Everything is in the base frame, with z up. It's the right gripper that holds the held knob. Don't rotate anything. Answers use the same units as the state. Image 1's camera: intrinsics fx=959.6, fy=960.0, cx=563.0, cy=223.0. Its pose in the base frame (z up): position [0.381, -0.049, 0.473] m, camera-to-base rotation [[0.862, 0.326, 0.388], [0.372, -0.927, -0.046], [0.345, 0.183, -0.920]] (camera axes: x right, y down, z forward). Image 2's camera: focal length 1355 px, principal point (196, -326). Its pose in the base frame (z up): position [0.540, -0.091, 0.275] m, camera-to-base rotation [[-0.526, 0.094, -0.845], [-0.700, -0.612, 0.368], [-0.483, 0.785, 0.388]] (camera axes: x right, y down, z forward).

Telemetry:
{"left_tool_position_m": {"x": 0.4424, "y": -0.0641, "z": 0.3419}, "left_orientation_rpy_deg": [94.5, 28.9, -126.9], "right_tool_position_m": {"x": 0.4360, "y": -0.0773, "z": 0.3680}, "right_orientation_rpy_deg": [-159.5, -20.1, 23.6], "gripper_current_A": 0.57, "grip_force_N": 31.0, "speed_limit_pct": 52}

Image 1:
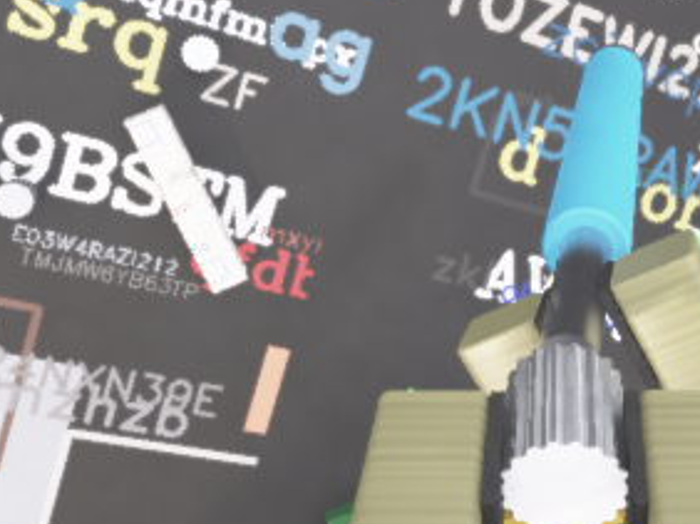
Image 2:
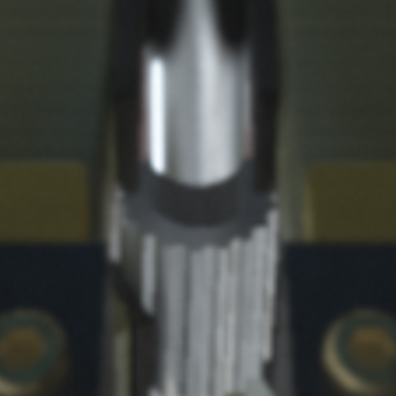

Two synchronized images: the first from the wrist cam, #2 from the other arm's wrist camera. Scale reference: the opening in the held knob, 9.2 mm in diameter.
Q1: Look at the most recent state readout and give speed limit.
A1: 52%
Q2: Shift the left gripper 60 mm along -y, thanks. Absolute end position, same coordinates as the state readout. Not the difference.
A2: {"x": 0.4424, "y": -0.1241, "z": 0.3419}
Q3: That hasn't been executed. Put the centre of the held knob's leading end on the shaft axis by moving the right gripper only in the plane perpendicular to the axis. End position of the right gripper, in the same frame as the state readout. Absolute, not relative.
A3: {"x": 0.4360, "y": -0.0773, "z": 0.3680}
